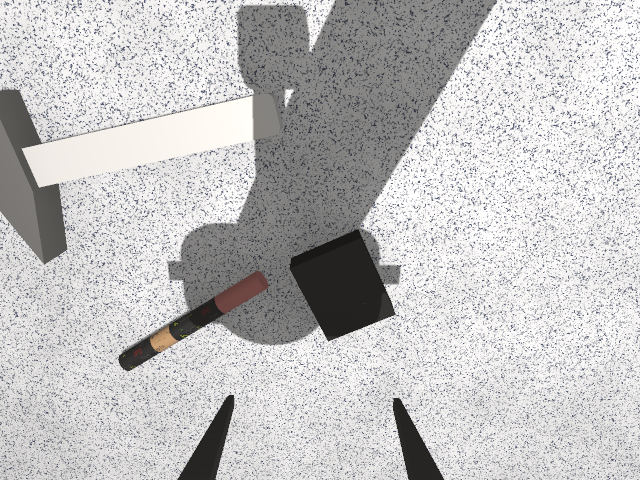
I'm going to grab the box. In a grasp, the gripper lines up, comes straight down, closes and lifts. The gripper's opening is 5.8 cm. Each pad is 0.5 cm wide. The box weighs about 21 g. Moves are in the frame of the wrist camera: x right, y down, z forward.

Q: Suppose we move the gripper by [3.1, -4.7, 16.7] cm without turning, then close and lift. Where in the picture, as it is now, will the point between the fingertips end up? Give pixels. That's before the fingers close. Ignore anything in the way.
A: [358, 255]

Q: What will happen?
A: A finger hits the box on the way in.

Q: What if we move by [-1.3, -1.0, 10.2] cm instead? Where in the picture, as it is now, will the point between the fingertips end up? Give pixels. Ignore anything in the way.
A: [294, 321]
